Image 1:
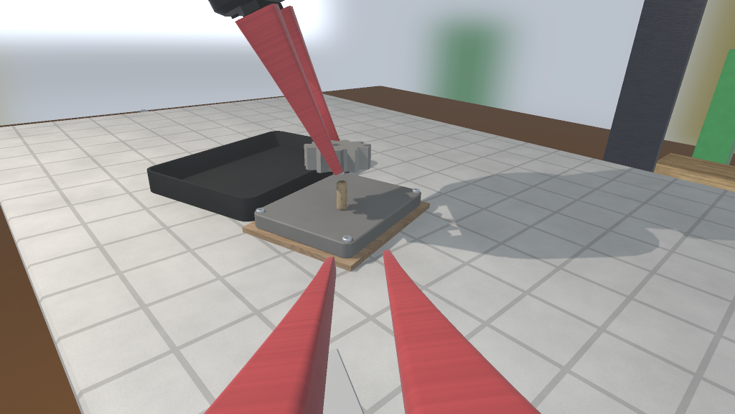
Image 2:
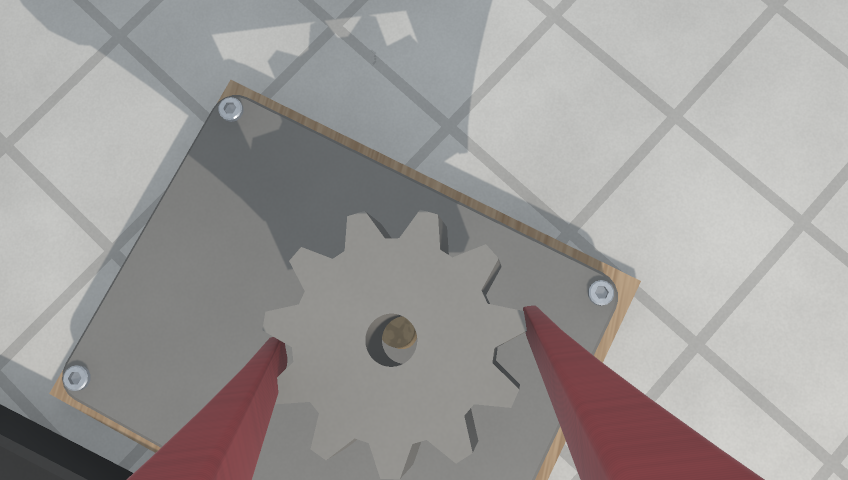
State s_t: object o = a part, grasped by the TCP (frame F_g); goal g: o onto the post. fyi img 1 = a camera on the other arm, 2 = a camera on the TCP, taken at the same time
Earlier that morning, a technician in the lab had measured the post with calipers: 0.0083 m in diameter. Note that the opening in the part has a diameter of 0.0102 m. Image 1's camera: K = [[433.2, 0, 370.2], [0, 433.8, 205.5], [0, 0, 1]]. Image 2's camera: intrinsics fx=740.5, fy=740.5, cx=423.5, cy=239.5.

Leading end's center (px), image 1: (338, 166)
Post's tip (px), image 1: (341, 181)
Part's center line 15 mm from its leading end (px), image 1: (337, 147)
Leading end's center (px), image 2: (405, 339)
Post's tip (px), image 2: (396, 329)
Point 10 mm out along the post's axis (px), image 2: (393, 327)
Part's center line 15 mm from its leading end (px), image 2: (392, 340)
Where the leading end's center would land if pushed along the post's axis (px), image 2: (408, 341)
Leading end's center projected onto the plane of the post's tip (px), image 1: (337, 182)
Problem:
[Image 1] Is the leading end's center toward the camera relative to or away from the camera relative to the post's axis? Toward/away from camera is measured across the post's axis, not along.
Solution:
Toward
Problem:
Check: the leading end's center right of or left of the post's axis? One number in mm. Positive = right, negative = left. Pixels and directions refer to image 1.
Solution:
-3.2
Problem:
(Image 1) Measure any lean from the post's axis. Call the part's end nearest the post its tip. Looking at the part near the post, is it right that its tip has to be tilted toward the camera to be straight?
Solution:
No
